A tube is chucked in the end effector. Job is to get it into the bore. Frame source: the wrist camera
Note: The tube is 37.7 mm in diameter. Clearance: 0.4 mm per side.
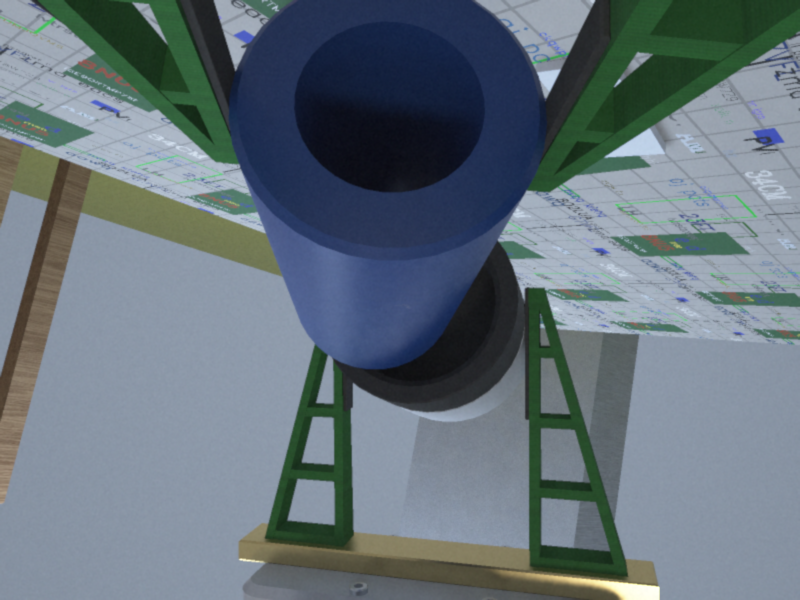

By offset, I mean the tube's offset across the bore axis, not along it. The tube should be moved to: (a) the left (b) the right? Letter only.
b

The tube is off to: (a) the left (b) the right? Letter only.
a

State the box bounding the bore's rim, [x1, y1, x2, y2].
[339, 226, 494, 379]

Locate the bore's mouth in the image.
(414, 300)

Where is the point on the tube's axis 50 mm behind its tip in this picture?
(381, 207)

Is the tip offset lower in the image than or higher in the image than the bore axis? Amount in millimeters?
Higher, 1.4 mm

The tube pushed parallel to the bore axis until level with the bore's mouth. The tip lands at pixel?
(383, 297)

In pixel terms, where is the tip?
(374, 289)
